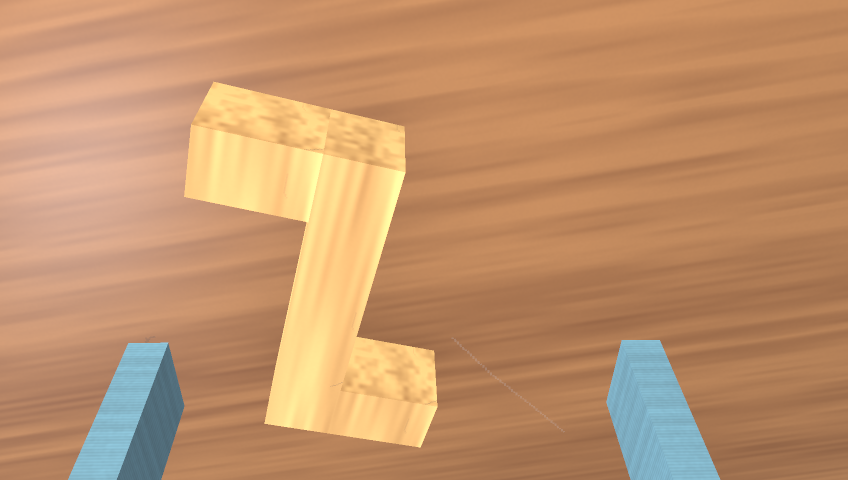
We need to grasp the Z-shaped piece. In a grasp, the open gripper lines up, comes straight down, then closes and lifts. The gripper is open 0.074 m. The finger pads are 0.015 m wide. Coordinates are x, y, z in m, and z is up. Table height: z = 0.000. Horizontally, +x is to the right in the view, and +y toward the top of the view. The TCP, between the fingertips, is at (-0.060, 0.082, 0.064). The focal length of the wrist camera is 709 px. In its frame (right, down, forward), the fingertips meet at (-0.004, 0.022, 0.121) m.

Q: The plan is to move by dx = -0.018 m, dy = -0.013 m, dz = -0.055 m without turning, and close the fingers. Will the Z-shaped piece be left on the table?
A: No
